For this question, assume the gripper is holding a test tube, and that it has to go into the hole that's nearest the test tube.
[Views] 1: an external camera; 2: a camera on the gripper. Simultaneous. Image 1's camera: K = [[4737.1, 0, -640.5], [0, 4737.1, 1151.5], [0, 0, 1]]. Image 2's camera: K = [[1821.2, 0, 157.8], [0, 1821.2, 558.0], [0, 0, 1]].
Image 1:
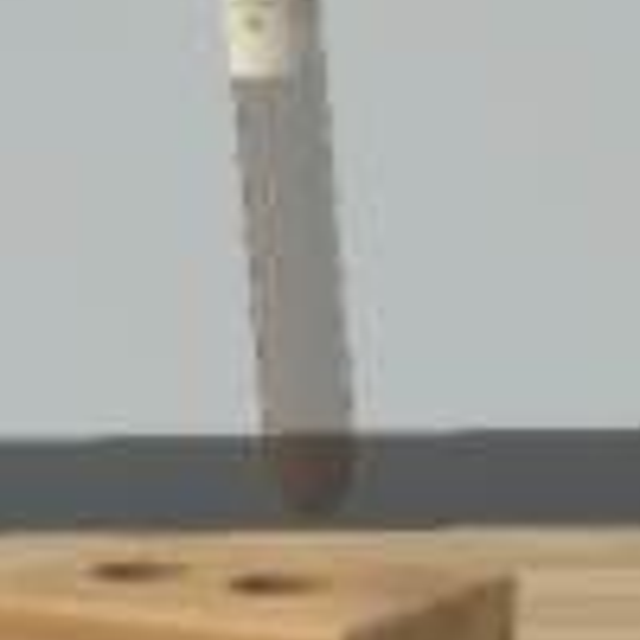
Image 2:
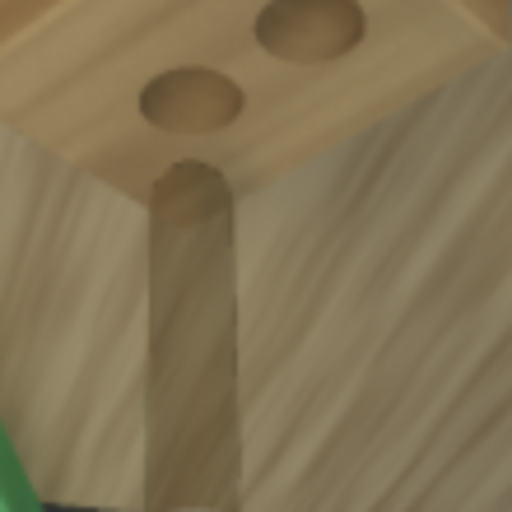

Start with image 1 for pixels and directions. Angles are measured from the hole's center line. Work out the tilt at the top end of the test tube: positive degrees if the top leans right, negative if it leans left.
-5°
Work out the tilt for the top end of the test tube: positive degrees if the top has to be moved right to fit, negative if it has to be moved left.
+5°
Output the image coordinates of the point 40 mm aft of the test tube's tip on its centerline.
x=280, y=83
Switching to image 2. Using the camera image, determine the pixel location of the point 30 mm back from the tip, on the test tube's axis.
x=193, y=428
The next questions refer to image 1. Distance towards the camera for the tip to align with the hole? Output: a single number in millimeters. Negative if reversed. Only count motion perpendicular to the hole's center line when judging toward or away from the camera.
0.8
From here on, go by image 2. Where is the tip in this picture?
x=191, y=172
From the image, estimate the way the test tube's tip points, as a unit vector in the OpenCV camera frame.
[0.00, -0.86, 0.51]
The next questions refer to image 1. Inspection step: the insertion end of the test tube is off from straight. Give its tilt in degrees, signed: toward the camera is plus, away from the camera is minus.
-2°
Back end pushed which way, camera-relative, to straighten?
Away from the camera.
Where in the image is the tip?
x=315, y=519
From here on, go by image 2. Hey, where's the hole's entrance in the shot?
x=191, y=102
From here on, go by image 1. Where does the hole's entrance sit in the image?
x=282, y=585
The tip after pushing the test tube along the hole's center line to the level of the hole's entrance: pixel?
x=314, y=583
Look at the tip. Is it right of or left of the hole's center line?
right
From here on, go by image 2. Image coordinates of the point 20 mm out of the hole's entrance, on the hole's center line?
x=193, y=276
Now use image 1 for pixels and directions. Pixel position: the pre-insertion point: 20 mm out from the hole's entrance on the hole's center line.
x=285, y=370
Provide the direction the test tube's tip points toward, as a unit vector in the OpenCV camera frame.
[0.14, 0.94, 0.31]
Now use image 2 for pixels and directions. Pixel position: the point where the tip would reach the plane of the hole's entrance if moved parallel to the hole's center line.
x=190, y=122
